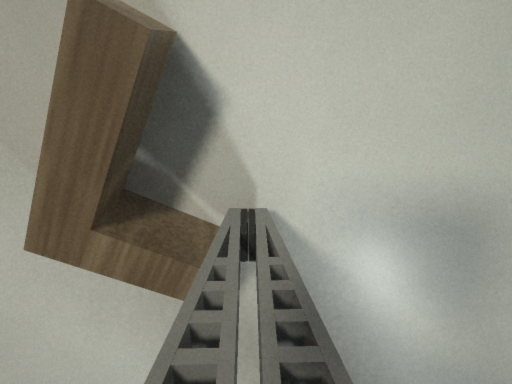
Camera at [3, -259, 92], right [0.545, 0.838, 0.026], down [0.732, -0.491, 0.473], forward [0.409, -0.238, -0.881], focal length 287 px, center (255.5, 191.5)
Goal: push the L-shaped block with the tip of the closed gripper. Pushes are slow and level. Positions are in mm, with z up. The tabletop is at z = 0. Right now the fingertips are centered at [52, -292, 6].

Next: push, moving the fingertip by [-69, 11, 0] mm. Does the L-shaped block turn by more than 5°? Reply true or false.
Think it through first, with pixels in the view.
The push goes from [248, 222] to [132, 14].
In the view, it goes mostly up.
The center of mass is at [121, 182]. Projected to the push's height, it's at [130, 173].
The push's line passes right of the center of mass.
Pushing up, right of the center of mass, turns it counterclockwise.
Answer: true
